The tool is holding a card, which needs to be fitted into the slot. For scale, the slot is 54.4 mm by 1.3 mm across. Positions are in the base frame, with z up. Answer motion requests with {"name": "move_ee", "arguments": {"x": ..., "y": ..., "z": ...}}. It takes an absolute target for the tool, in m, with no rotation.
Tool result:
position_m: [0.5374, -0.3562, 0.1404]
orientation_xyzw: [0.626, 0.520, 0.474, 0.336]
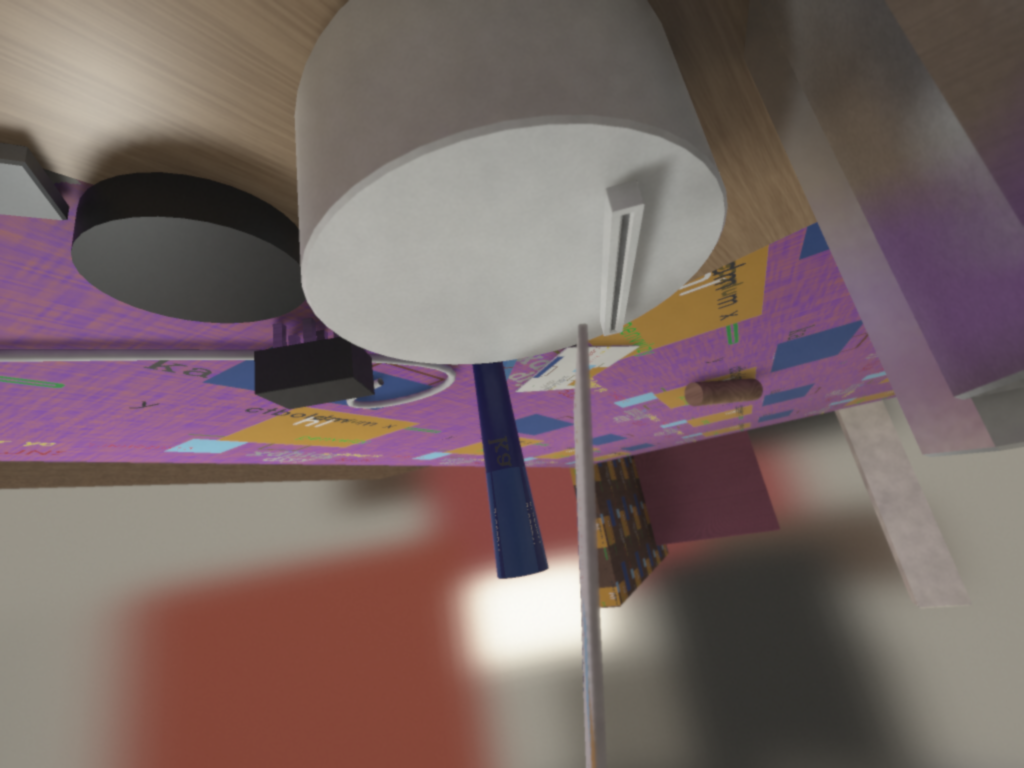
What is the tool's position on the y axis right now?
-0.3562
